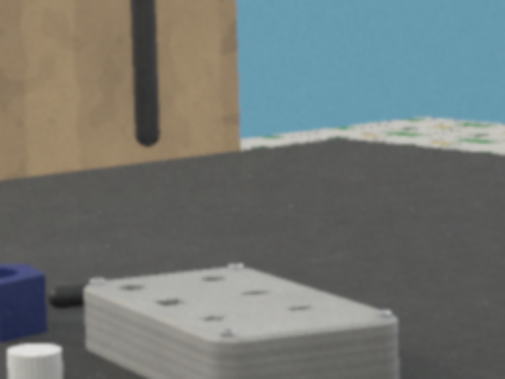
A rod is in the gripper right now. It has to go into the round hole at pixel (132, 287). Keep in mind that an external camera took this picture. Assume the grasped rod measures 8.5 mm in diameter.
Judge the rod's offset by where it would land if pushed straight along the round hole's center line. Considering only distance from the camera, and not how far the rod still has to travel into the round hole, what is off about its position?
It is too far from the camera
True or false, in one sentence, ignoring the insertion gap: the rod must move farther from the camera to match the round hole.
False, it must not move farther from the camera.
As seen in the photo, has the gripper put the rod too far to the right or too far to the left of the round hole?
It has put it too far to the right.
